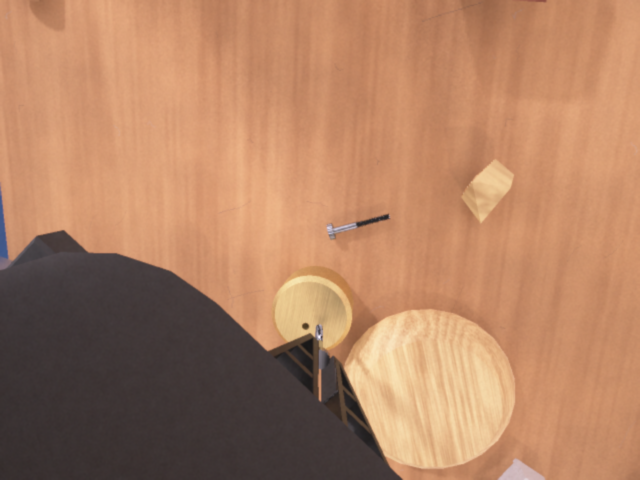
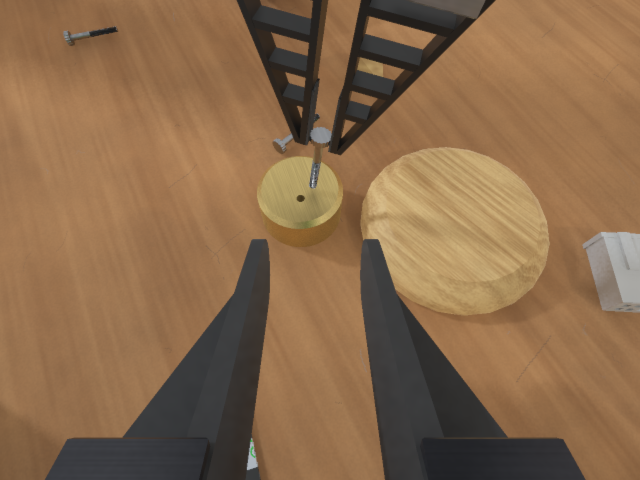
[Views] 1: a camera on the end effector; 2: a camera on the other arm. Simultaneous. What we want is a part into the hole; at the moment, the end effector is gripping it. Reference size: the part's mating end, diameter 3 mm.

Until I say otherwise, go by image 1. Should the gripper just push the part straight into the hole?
No. Swing the part's tail end 7 deg to the left and 3 deg further from the camera, pivoting on its tip. Shift the part 5.3 mm to the left and 2.8 mm further from the camera. Then guide it straight in.
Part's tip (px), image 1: (319, 327)
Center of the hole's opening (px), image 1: (305, 326)
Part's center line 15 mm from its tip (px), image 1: (319, 344)
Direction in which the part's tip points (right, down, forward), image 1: [0.00, -0.17, 0.99]
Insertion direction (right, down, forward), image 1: [0.12, -0.18, 0.98]
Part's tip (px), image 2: (312, 185)
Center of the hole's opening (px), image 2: (300, 198)
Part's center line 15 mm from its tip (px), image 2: (317, 159)
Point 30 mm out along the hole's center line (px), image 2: (297, 147)
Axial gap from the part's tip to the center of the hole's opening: 2.9 mm
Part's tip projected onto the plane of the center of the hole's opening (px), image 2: (312, 189)
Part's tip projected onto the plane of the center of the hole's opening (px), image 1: (319, 324)
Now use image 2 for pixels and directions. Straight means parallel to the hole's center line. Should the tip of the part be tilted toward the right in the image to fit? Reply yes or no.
yes
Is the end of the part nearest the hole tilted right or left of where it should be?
left
